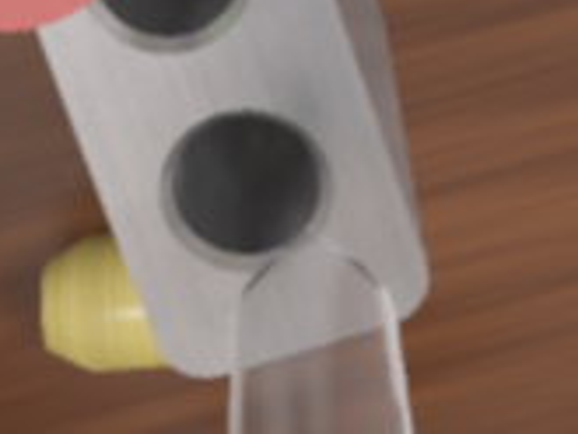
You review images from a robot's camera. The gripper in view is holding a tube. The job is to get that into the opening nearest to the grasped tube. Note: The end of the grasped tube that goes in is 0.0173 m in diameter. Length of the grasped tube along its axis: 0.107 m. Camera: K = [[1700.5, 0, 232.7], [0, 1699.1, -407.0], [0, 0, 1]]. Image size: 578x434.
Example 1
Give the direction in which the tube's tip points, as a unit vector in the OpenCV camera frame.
[0.02, -0.15, 0.99]

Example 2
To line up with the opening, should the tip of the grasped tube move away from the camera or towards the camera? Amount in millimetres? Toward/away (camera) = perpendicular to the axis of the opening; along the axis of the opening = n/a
towards, 1 mm

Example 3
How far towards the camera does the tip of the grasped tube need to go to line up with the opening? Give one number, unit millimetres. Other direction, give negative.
+1

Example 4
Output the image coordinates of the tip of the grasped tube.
(310, 247)

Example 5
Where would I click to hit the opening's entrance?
(246, 191)

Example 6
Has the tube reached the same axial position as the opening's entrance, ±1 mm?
no

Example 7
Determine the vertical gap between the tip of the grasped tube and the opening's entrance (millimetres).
11 mm

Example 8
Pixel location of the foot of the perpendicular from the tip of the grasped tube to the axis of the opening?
(245, 238)

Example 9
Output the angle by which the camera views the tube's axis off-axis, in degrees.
30 degrees

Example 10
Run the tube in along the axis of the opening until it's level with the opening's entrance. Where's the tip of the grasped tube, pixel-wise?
(307, 200)
